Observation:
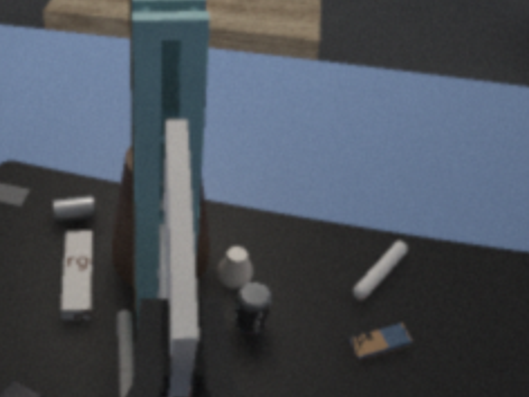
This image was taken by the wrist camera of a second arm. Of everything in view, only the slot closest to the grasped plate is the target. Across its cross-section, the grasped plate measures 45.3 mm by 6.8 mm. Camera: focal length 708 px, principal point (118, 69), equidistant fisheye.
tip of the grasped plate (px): (174, 162)
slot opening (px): (170, 90)
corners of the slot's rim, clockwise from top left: (161, 40), (181, 40), (179, 135), (160, 135)
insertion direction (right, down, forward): [0.02, -0.53, 0.85]
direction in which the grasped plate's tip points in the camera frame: [0.02, -0.68, 0.73]
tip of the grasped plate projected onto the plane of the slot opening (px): (169, 89)

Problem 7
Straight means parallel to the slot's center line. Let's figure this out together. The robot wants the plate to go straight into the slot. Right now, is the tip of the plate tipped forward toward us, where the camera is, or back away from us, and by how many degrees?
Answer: Forward toward us, 10.9 degrees.

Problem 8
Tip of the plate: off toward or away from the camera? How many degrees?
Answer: Toward, 10.9°

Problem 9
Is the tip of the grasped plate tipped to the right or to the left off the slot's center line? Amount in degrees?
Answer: 1.1° right
